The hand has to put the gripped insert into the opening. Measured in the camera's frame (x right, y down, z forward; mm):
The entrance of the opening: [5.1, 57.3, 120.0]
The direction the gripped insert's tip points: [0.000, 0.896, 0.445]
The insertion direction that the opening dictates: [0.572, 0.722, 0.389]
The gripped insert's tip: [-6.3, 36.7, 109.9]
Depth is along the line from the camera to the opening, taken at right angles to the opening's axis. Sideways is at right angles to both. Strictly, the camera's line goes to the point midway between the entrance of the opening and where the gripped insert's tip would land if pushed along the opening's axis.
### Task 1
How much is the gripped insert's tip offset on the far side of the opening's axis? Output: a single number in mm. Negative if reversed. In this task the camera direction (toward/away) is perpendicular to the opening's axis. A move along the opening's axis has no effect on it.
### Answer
-1.5

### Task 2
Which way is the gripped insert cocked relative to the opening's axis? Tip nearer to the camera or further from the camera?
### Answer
further

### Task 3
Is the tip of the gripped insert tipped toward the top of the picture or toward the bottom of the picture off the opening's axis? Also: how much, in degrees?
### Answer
down, 29°

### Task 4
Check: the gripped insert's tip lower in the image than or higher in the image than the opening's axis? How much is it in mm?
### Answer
higher, 3.6 mm
